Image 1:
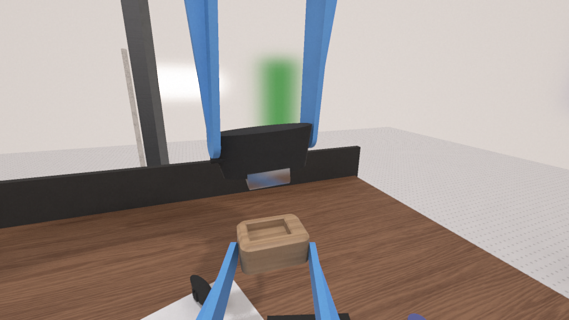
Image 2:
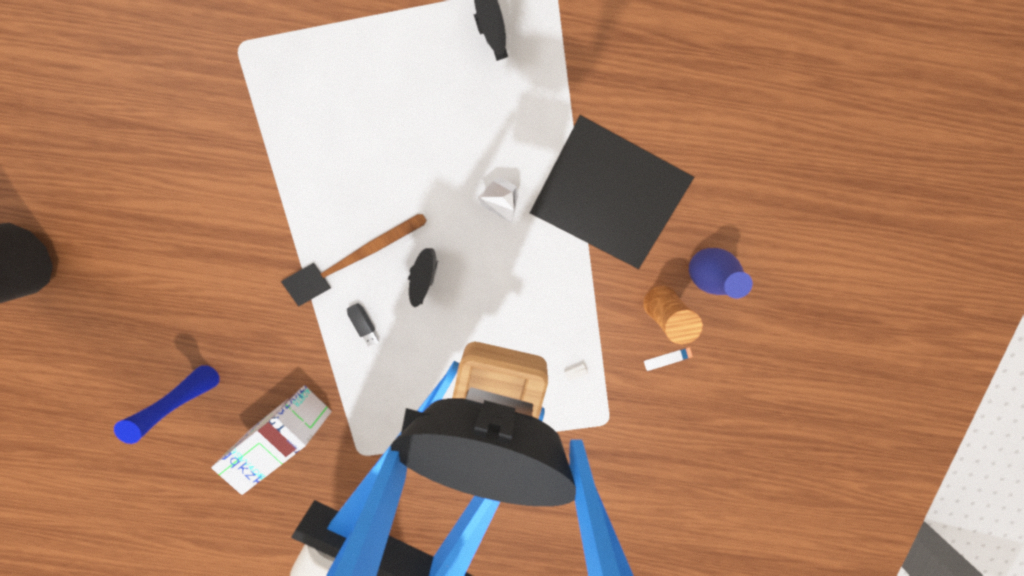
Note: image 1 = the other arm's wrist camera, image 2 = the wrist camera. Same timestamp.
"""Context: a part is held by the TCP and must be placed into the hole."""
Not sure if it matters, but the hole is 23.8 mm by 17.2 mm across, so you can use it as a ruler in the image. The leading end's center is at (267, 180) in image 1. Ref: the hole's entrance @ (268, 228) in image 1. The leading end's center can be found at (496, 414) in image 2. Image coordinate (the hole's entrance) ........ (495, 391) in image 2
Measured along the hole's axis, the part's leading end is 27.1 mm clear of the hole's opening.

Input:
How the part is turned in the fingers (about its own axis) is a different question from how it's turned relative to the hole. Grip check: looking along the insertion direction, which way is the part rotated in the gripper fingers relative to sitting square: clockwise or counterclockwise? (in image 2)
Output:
Clockwise
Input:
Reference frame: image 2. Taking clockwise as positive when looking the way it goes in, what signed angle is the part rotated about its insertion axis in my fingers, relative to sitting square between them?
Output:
14°
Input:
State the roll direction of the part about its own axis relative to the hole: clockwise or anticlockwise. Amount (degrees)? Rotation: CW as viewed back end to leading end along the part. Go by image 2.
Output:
0 deg
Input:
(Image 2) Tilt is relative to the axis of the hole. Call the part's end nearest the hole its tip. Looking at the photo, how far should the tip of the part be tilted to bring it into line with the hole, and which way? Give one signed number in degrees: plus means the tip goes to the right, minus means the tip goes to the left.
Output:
-3°
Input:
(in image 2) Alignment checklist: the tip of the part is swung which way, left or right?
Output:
right
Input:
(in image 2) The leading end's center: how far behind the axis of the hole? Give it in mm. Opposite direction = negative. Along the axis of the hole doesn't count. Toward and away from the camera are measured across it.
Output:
-6.6
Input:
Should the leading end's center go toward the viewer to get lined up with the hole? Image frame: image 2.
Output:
no
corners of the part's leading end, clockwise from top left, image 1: (246, 178), (281, 173), (289, 183), (250, 189)
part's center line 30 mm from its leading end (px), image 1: (262, 130)
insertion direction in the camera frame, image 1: [0.00, 0.96, 0.29]
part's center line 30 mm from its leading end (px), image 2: (484, 468)
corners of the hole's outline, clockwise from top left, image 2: (472, 367), (526, 380), (517, 414), (464, 402)
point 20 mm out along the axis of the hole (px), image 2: (491, 418)
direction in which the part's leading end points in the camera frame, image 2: [0.09, -0.25, 0.97]
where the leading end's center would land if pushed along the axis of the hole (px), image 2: (501, 378)
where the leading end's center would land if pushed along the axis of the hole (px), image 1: (267, 221)
